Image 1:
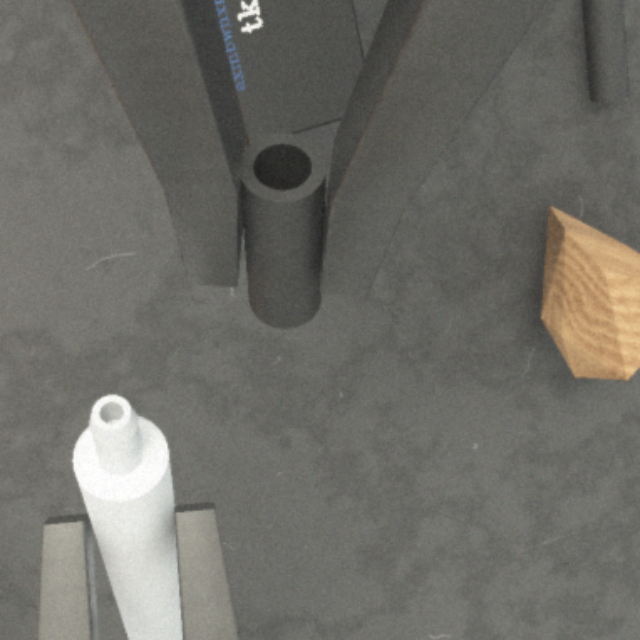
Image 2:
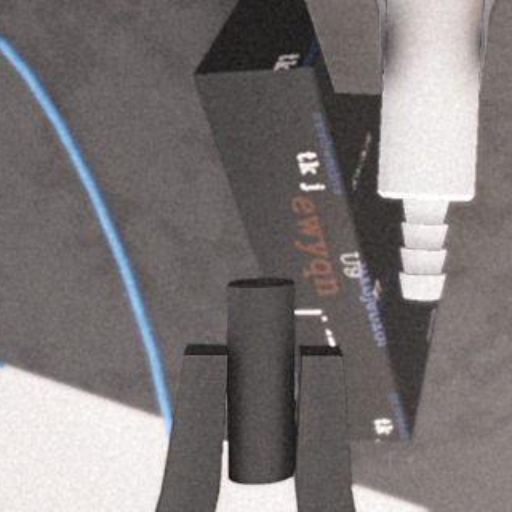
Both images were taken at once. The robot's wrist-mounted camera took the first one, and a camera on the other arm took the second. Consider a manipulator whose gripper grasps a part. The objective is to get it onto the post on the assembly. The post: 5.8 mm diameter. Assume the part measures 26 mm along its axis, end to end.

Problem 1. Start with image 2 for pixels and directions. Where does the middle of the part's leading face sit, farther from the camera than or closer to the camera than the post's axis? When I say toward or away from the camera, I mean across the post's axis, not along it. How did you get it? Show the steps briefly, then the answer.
Image 2: leading end at (260, 281), post at (421, 297)
Image 1: leading end at (285, 298), post at (111, 412)
Let g be the gap along the axis, d the offset away from image 2's camera, and s the offset to the right in image 2
s ≈ -20.8 mm
In image 2 it looks -1.3 mm out along the axis: 0.99 g - 0.12 d - 0.01 s = -1.3
In image 1 it looks 9.0 mm out along the axis: 0.44 g + 0.87 d + 0.22 s = 9.0
Solving: g = 0.3 mm, d = 15.4 mm
Answer: Farther

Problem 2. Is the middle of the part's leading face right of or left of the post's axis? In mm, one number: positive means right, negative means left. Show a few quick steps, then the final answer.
Leading end at (260, 281), post at (421, 297)
Gap along the axis ≈ 0.4 mm
Pushed straight on, it lands at (261, 278)
Its miss has a component of 160.8 px left
Scale that way ≈ 7.74 px/mm
Offset = 160.8 / 7.74 = 20.8 mm
Answer: -20.8

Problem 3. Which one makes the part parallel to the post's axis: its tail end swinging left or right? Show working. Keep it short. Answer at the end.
Leading end at (260, 281)
20 mm back along its center line: (261, 429)
If it were straight, that would be at (253, 429)
The difference has a component of 8.2 px right
At about 7.49 px/mm, that's 8.2 / 7.49 = 1.1 mm
Its tail end leans asin(1.1 / 20) = 3° that way, so its leading end points left
Answer: Left

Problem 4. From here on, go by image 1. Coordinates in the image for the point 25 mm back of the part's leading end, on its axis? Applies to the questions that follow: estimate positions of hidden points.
(282, 173)

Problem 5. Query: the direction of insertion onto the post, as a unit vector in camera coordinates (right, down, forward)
[-0.07, 0.51, 0.86]

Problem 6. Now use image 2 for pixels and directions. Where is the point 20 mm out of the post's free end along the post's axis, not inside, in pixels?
(413, 460)

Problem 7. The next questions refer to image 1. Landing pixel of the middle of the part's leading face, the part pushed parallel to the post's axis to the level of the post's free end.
(285, 300)
